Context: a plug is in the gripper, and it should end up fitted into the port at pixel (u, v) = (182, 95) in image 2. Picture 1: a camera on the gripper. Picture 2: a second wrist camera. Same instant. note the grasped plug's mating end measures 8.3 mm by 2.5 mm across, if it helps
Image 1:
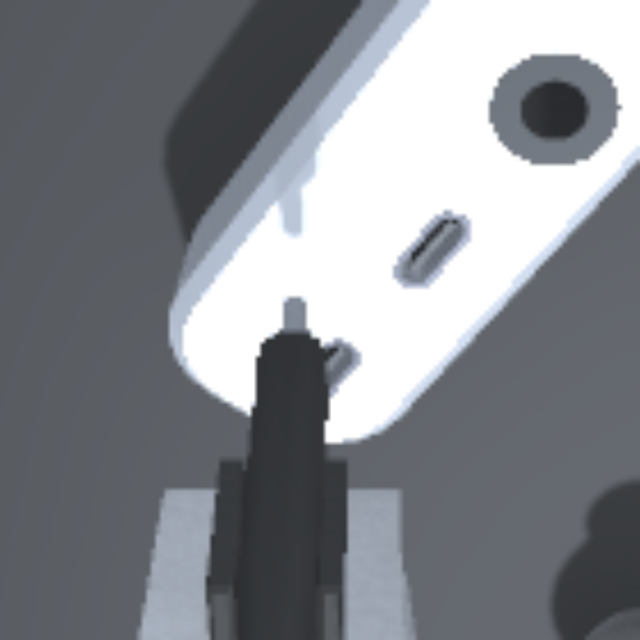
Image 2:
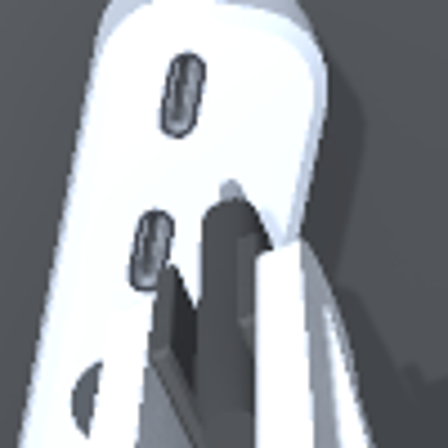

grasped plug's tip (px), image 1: (296, 331)
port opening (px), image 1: (325, 374)
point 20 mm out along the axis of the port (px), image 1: (300, 509)
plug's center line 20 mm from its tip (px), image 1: (287, 471)
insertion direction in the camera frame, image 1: [0.09, -0.62, 0.78]
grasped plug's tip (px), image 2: (240, 212)
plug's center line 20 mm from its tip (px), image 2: (241, 308)
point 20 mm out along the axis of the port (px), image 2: (191, 164)
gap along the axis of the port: 8.6 mm
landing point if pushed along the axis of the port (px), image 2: (235, 180)
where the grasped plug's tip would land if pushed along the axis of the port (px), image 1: (307, 277)

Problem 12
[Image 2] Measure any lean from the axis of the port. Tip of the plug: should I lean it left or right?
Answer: Left.

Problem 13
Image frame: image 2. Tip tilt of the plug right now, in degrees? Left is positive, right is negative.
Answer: -5°

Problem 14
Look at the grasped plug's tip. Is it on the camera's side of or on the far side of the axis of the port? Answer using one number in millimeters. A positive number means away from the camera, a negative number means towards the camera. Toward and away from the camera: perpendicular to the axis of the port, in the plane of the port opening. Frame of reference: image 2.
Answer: +11.0

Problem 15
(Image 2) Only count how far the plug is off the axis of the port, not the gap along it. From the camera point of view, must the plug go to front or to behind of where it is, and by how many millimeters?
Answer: To front, 11.0 mm

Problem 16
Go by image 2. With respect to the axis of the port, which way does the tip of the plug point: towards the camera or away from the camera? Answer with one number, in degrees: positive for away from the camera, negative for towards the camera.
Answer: -2

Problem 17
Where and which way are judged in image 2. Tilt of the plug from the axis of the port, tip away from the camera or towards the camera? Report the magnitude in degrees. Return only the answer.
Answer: 2° towards

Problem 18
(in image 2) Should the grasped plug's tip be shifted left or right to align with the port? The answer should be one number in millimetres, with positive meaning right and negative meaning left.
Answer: -4.4

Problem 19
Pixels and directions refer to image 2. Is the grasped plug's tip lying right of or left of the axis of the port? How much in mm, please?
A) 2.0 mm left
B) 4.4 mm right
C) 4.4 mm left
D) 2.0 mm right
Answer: B

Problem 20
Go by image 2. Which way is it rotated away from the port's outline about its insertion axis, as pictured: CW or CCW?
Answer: CCW

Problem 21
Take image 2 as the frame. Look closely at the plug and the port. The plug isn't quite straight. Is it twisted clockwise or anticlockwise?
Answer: anticlockwise
